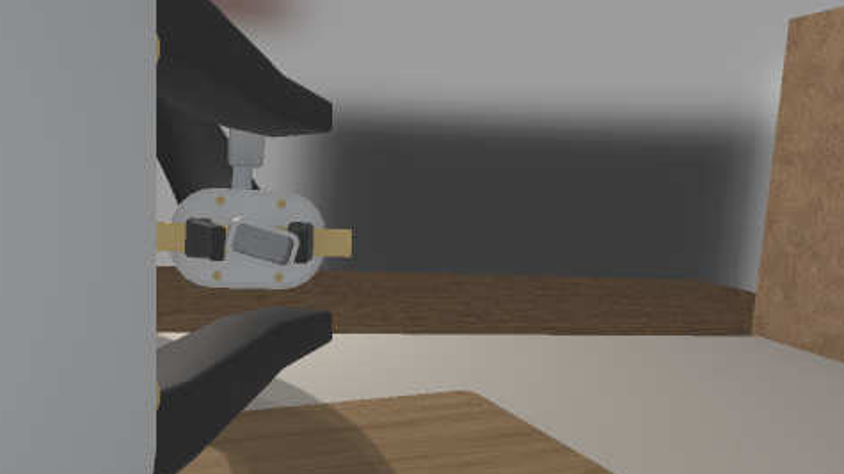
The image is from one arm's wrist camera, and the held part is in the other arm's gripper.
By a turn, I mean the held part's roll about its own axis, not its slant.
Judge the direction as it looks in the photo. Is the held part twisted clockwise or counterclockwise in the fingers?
Clockwise
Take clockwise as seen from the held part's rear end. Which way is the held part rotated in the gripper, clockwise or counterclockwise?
Counterclockwise
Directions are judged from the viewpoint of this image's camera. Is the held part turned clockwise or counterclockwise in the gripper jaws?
Clockwise
